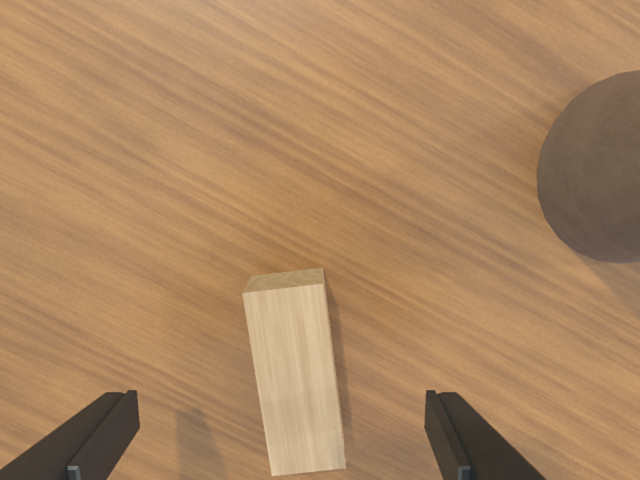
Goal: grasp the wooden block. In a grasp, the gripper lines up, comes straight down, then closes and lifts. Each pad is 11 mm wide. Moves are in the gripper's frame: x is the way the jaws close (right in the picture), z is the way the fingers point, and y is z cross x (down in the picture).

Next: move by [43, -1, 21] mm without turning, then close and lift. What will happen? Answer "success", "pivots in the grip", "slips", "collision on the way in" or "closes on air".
collision on the way in

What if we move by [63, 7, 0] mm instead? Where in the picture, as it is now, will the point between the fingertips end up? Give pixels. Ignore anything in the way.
[528, 434]

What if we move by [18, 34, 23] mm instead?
[347, 467]

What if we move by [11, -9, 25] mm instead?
[325, 333]
